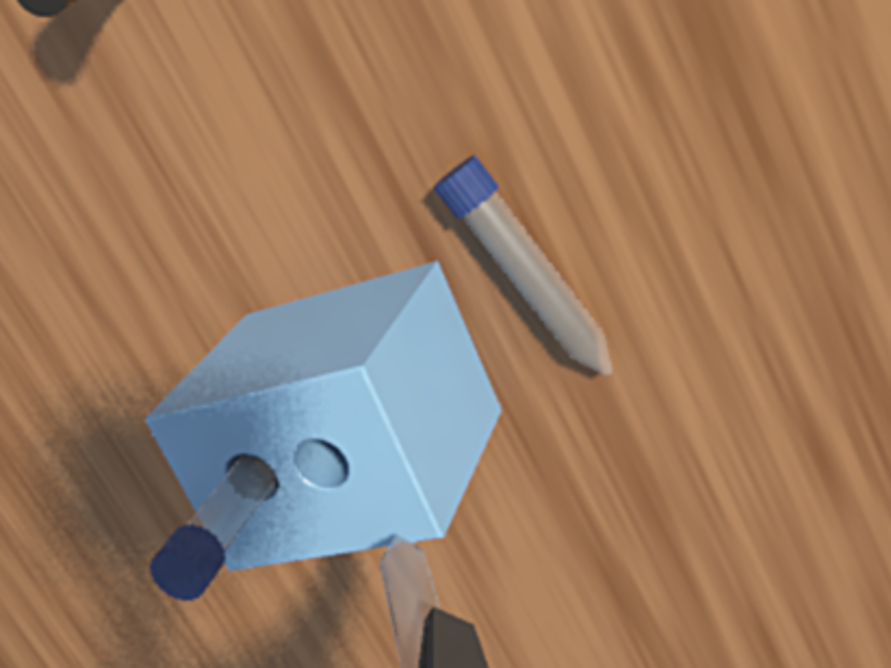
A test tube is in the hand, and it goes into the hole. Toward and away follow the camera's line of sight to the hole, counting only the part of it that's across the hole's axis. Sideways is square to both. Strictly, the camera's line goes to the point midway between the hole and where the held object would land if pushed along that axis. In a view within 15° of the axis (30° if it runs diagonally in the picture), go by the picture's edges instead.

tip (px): (398, 540)
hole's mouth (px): (320, 464)
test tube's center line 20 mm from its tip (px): (412, 598)
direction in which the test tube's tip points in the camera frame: [-0.16, -0.33, 0.93]
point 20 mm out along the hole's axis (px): (281, 523)
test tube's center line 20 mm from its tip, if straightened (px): (364, 606)

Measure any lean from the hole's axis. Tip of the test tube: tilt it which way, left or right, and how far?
20° to the right

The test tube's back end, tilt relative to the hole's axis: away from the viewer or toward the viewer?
toward

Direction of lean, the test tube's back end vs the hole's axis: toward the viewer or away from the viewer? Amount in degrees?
19° toward

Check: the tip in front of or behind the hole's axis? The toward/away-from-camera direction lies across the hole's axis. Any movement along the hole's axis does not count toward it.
behind

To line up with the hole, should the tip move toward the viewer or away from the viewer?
toward
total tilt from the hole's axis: 27°
